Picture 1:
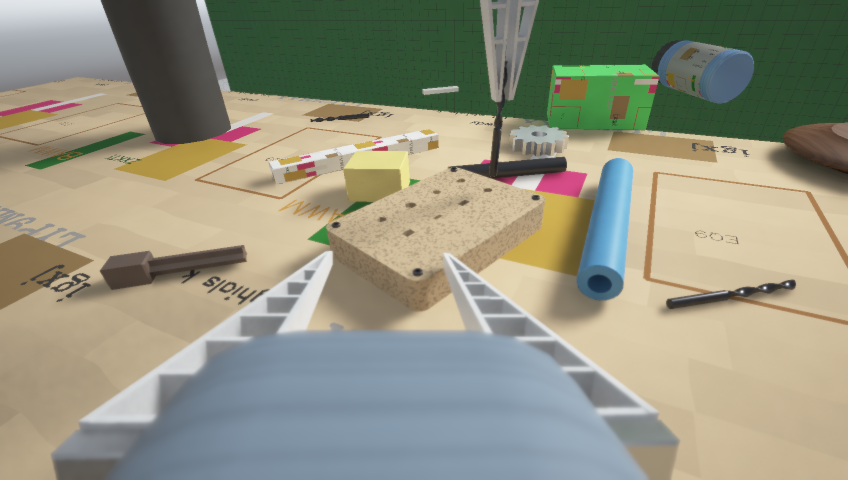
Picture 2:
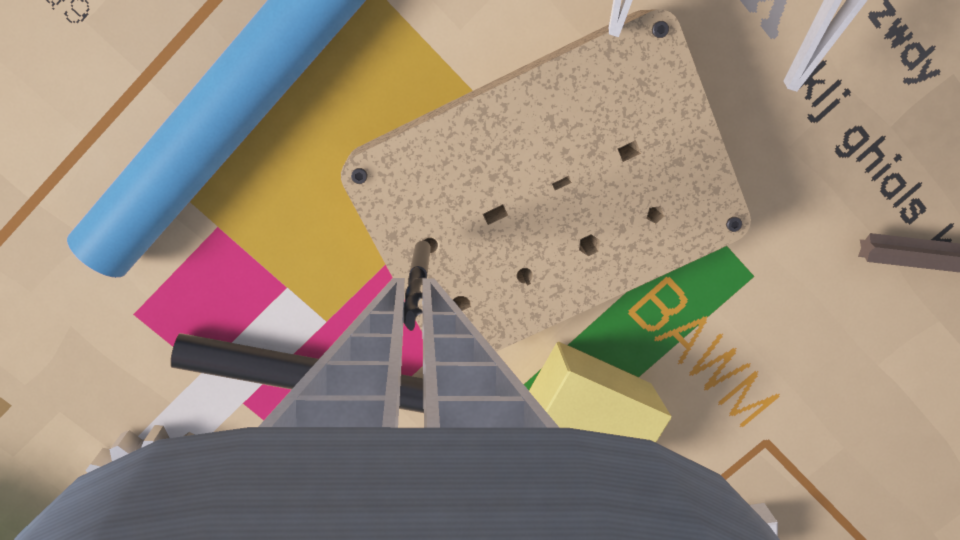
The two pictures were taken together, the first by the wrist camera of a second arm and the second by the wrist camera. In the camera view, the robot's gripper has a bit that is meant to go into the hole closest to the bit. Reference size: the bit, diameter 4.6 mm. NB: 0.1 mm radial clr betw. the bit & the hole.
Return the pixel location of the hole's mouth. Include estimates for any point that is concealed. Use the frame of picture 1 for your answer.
(487,189)
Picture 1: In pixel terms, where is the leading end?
(492,175)
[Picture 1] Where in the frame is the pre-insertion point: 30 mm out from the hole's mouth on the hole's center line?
(489,140)
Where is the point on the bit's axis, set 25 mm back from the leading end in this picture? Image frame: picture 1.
(497,133)
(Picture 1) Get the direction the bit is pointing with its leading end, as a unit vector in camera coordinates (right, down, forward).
[0.00, 0.82, 0.57]
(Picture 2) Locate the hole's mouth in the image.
(429,245)
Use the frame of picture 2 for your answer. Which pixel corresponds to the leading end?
(422,248)
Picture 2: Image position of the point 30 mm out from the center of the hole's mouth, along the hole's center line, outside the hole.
(430,278)
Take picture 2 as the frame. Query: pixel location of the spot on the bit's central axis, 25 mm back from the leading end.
(418,272)
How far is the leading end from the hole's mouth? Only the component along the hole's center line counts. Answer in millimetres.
9.6 mm
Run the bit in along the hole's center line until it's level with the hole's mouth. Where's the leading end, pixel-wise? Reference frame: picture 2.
(422,239)
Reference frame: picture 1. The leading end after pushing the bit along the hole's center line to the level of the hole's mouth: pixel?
(492,190)
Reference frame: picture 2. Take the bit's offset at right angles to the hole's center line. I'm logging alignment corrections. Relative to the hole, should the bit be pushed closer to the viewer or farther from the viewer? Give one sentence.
It should be pushed farther from the viewer.
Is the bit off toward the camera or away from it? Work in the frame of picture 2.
toward
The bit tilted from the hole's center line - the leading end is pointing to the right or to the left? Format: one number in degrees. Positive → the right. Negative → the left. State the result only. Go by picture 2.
2
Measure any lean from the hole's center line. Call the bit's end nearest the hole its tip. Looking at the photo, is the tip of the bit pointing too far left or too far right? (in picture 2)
It's pointing too far right.
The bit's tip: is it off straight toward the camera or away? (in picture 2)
Away, by 2°.
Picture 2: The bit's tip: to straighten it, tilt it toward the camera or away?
Toward, by 2°.
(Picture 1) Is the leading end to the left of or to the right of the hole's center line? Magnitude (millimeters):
2.8 mm right
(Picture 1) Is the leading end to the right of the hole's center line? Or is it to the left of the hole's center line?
right
